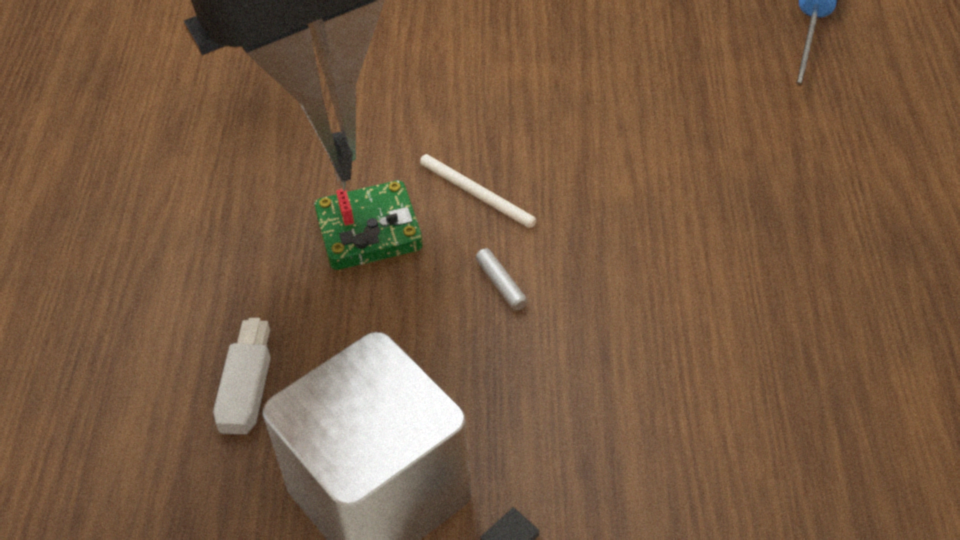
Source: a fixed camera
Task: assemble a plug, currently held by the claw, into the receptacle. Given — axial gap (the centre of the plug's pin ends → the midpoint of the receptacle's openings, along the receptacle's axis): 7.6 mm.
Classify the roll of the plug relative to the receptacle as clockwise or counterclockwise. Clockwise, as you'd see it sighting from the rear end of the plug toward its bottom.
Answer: counterclockwise

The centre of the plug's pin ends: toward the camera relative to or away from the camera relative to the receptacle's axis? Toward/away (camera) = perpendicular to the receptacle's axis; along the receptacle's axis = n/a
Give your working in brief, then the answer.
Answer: Bottom at (339, 182), receptacle at (343, 200)
Gap along the axis ≈ 7.6 mm
Pushed straight in, it lands at (341, 193)
Its miss has a component of 6.8 px away from the camera
Scale that way ≈ 1.46 px/mm
Offset = 6.8 / 1.46 = 4.7 mm
Answer: away

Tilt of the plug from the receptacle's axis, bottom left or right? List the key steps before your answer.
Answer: Bottom at (339, 182)
20 mm back along its center line: (341, 154)
If it were straight, that would be at (334, 153)
The difference has a component of 6.7 px right
At about 2.11 px/mm, that's 6.7 / 2.11 = 3.2 mm
Its rear end leans asin(3.2 / 20) = 9° that way, so its bottom points left
Answer: left

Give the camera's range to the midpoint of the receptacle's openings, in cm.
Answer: 58.5 cm

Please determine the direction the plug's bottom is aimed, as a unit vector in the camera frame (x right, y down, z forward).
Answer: [-0.13, 0.62, 0.78]
